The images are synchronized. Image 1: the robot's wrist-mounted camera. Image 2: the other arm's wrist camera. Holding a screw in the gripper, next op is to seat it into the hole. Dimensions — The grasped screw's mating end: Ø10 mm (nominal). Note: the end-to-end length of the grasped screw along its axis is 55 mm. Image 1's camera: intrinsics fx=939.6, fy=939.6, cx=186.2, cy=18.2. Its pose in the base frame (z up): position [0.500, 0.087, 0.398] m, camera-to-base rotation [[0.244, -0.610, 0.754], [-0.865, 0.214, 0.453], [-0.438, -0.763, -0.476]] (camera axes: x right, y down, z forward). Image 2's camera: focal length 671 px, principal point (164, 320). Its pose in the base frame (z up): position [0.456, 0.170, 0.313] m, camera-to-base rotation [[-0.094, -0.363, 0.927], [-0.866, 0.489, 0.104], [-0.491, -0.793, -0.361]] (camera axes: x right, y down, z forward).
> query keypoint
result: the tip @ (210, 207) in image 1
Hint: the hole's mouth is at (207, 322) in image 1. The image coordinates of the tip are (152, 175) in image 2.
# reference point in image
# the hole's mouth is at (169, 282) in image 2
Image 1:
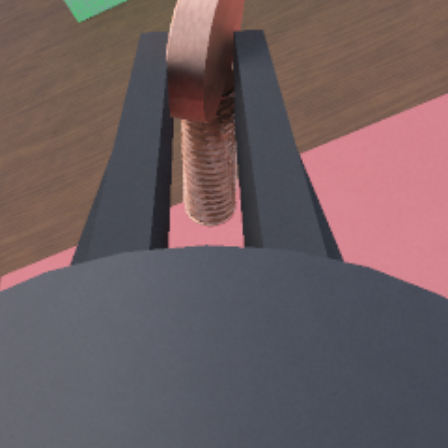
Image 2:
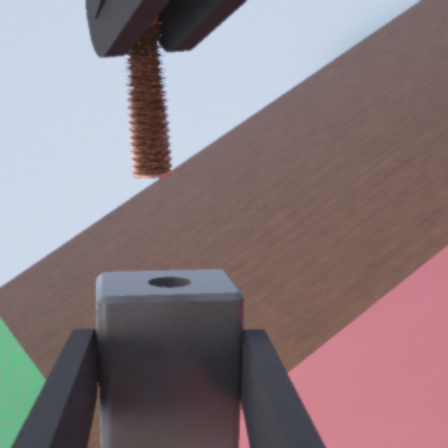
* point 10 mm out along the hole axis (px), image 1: (211, 290)
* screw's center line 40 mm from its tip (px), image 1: (208, 47)
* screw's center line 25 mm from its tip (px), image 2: (144, 60)
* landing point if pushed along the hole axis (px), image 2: (153, 274)
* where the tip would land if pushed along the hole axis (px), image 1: (201, 287)
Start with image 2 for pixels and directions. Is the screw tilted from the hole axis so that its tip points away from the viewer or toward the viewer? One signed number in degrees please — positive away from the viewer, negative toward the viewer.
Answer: 5
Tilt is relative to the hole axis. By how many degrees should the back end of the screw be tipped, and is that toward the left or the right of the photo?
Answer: 4°, toward the right.
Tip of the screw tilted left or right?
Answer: Right
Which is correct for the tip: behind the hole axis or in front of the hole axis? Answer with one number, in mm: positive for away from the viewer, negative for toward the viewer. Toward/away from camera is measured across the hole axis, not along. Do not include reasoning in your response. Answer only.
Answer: 7.5
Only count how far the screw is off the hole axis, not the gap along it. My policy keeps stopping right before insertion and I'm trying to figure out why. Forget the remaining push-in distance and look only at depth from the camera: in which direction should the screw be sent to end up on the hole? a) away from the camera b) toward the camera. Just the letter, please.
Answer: b
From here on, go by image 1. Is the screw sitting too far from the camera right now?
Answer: Yes
